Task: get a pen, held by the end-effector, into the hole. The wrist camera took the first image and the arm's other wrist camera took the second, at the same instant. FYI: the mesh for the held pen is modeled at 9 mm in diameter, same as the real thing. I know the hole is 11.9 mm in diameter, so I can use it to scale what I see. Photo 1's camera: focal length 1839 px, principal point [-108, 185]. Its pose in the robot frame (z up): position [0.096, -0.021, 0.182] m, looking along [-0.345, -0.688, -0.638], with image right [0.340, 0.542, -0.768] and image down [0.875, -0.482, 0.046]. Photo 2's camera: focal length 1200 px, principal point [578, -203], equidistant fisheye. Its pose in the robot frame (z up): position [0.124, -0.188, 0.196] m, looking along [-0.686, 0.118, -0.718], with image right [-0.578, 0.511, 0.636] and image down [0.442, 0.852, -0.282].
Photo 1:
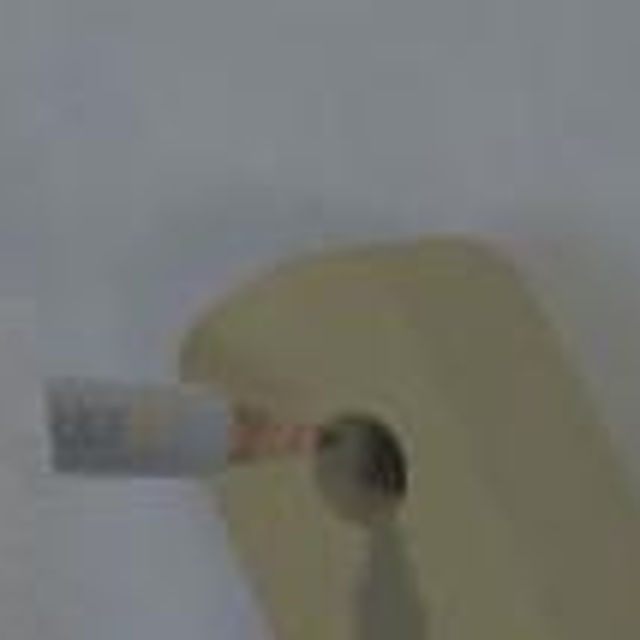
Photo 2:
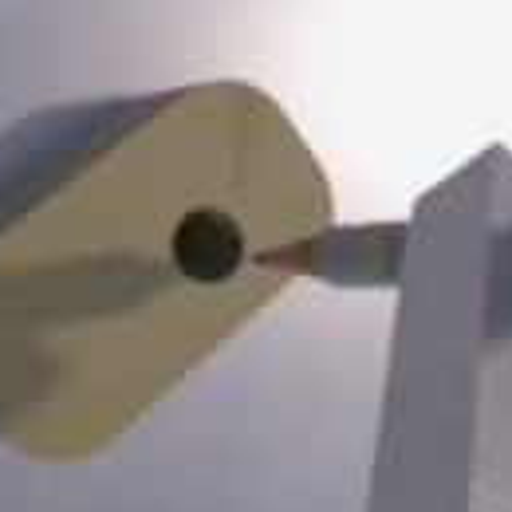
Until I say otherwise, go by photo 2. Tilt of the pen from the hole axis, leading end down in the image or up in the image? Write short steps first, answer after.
Leading end at [253, 259]
30 mm back along its center line: [382, 254]
If it were straight, that would be at [352, 268]
The difference has a component of 16.2 px up in the image
At about 7.73 px/mm, that's 16.2 / 7.73 = 2.1 mm
Its tail end leans asin(2.1 / 30) = 4° that way, so its leading end points down in the image
Final answer: down
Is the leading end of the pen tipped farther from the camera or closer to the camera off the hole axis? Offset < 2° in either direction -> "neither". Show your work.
If it were straight, the pen would be seen about 24° from end-on
It's seen about 33° from end-on
Its tail end leans 33 - 24 = 9° farther from the camera, so its leading end points closer to the camera
Final answer: closer
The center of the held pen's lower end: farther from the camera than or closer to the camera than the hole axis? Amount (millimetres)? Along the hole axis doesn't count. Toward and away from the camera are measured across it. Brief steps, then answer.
Photo 2: leading end at [253, 259], hole at [208, 245]
Photo 1: leading end at [340, 440], hole at [359, 469]
Let g be the gap along the axis, d the offset away from photo 2's camera, and s the offset downward in photo 2
s ≈ 1.4 mm
In photo 2 it looks 6.7 mm out along the axis: 0.38 g + 0.93 d - 0.01 s = 6.7
In photo 1 it looks 1.0 mm out along the axis: 0.61 g - 0.42 d - 0.67 s = 1.0
Solving: g = 6.4 mm, d = 4.6 mm
Final answer: 4.6 mm farther
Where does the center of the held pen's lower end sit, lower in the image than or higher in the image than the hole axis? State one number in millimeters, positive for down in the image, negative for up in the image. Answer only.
1.4
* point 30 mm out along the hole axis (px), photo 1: [164, 515]
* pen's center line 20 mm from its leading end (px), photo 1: [205, 432]
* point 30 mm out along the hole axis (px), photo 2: [297, 253]
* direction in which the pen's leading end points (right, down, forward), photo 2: [-0.75, 0.30, 0.59]
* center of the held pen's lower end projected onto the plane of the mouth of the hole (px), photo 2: [236, 257]
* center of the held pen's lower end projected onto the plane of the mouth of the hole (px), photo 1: [378, 431]
